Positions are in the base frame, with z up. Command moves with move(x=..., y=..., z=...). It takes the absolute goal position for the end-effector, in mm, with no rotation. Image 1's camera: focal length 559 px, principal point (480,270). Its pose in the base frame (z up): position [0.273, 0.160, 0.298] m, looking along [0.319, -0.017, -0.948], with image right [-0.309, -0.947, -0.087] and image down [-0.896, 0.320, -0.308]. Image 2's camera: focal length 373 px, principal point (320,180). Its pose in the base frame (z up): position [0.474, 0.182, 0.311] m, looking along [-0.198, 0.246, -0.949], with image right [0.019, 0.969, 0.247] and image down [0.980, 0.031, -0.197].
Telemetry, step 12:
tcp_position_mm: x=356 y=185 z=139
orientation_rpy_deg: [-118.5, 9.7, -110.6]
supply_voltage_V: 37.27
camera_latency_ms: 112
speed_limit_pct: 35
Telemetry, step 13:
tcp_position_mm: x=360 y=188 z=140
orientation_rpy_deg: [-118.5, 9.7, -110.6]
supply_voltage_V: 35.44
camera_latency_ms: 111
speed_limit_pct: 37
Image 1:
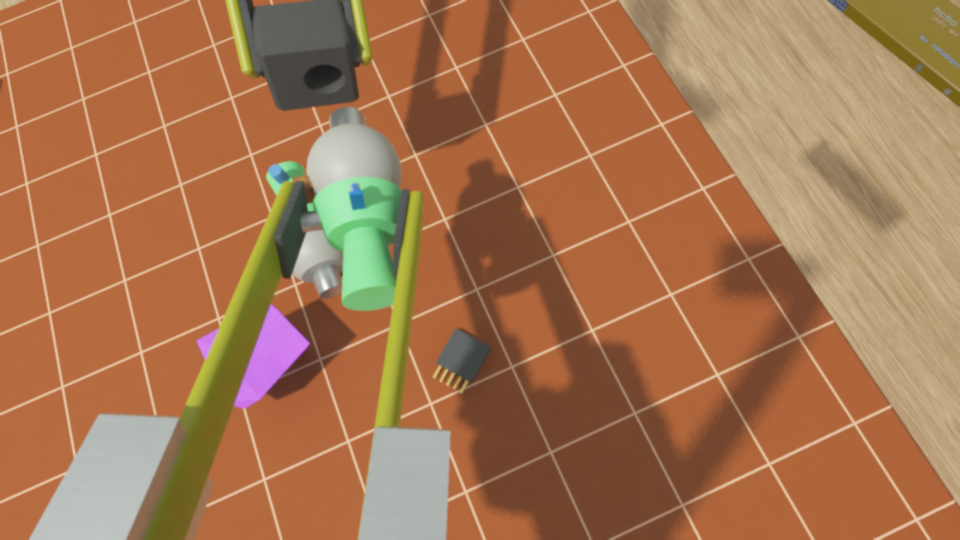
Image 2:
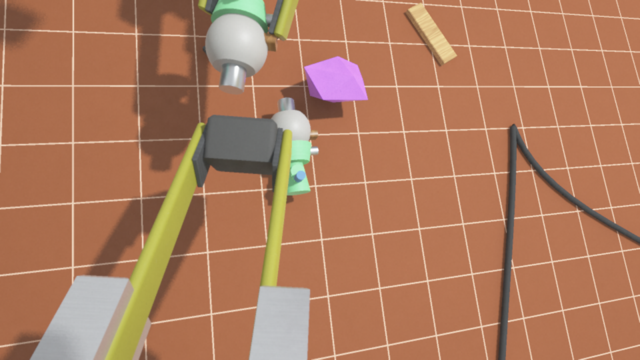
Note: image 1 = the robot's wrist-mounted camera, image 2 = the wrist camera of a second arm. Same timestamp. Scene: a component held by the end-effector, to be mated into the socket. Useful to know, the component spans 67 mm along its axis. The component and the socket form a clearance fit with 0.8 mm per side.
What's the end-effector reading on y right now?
188 mm
